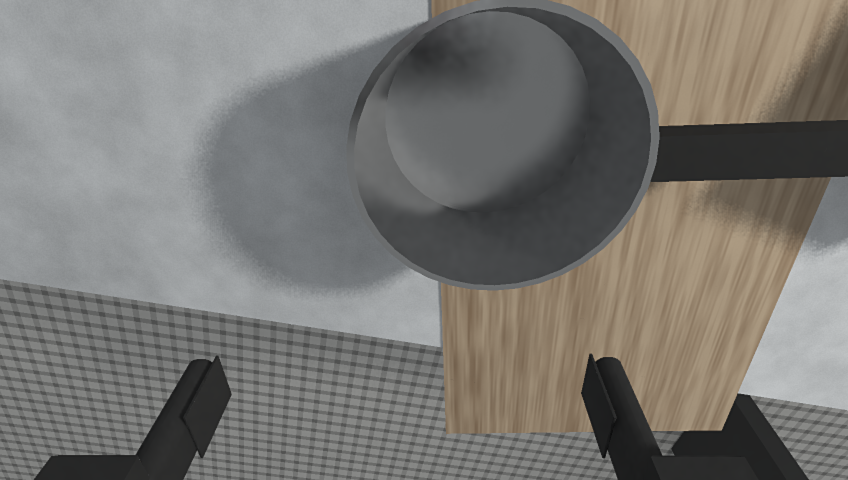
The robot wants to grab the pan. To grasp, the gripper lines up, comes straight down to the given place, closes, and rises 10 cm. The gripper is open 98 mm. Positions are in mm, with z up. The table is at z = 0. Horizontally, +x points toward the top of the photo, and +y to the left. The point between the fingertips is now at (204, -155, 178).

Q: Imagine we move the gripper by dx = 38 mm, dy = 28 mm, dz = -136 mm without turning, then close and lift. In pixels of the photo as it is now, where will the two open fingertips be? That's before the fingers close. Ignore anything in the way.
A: (256, 101) and (462, 97)

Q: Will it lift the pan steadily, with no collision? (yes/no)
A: no

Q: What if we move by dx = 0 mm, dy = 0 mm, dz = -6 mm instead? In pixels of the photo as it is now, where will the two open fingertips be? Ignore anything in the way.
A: (233, 357) and (578, 355)

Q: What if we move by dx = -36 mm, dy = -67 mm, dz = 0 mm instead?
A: (463, 459) and (783, 460)

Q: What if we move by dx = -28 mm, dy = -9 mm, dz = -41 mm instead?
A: (306, 345) and (567, 344)

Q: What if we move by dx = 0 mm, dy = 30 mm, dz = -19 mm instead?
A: (153, 327) and (469, 324)
